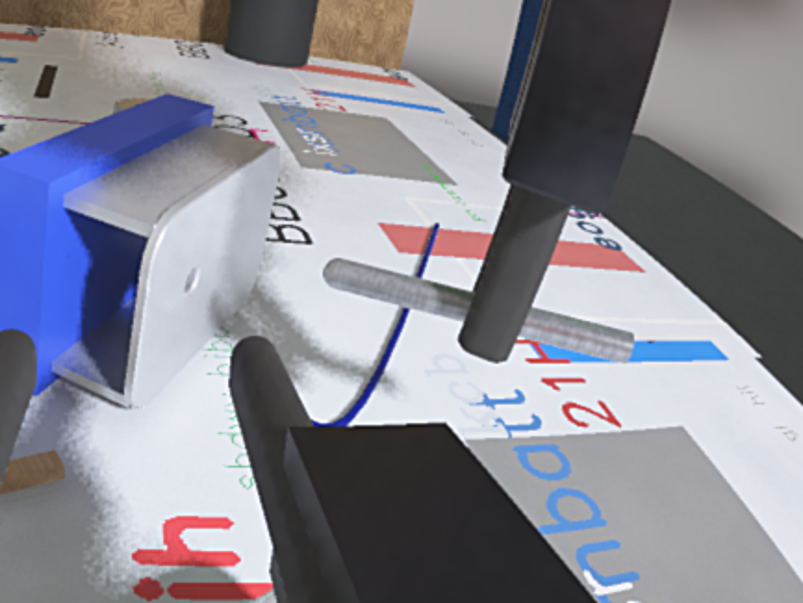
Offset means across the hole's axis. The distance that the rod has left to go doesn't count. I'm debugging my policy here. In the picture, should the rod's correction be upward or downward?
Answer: Downward
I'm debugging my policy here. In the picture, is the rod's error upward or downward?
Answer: Upward
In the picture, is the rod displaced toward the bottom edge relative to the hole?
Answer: No
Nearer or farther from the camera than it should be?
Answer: nearer
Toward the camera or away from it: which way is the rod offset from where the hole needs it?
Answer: Toward
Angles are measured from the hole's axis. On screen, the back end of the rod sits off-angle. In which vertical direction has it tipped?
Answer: Up
